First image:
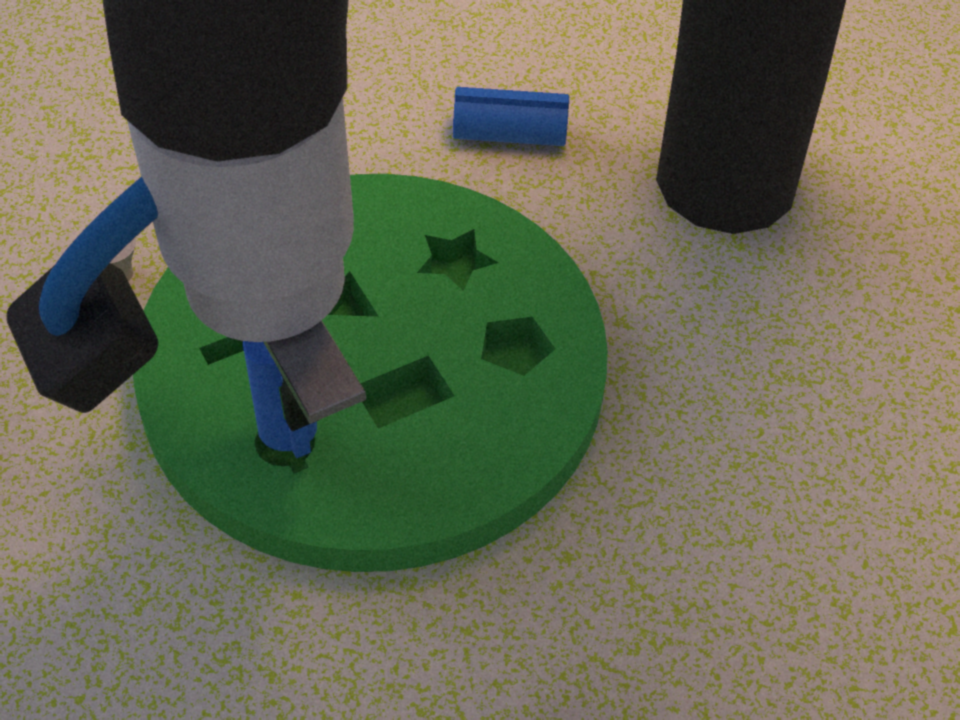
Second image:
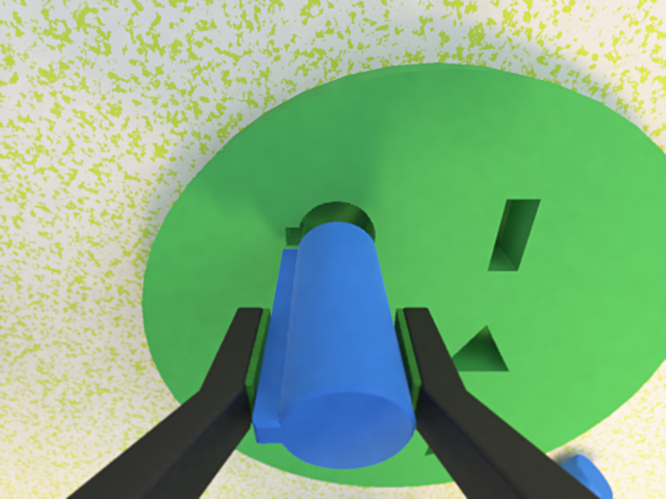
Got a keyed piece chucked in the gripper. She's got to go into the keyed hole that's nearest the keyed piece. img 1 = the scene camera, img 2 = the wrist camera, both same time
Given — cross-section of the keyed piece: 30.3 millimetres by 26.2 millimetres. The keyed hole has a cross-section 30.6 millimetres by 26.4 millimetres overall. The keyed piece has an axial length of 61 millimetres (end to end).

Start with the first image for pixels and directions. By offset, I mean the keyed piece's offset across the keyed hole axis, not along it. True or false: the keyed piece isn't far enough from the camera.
False
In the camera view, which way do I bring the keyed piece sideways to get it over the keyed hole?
To the left
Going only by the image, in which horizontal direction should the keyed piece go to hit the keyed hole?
Leftward
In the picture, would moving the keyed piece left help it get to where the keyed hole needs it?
Yes
